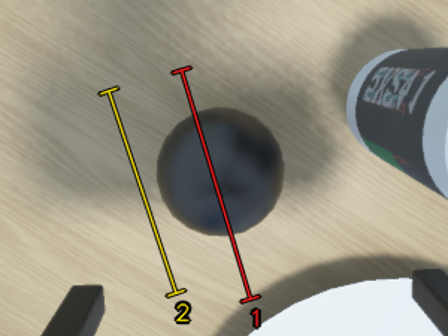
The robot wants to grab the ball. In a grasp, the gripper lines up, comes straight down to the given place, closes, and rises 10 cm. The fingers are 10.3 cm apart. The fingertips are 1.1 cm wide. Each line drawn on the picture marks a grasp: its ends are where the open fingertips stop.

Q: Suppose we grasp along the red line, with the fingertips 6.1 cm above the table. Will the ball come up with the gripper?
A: No.
